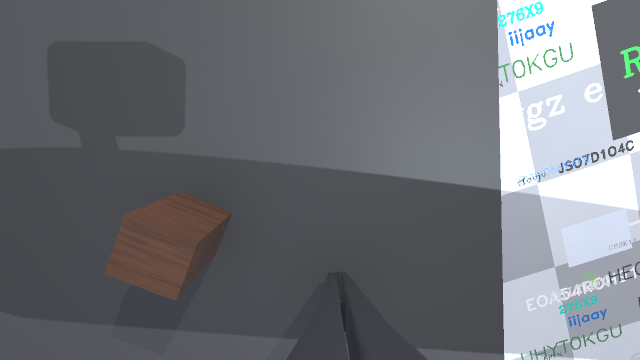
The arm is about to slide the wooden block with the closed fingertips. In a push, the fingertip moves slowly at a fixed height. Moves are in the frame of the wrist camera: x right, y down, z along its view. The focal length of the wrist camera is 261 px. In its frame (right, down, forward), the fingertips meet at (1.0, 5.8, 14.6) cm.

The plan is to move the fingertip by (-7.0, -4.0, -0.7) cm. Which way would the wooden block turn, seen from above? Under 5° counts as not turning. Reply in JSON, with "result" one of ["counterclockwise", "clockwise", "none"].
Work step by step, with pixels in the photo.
The push goes from (337, 284) to (206, 214).
In the photo, it goes mostly left.
The center of mass is at (178, 238). Projected to the push's height, it's at (193, 227).
The push's line passes above the center of mass.
Pushing left, above the center of mass, turns it counterclockwise.
Answer: {"result": "counterclockwise"}

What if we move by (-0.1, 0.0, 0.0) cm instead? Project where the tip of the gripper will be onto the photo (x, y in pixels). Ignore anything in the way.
(336, 284)

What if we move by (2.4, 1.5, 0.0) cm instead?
(380, 310)

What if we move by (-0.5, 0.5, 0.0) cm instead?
(328, 293)

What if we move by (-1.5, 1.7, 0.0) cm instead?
(310, 315)

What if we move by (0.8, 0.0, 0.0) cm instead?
(352, 284)
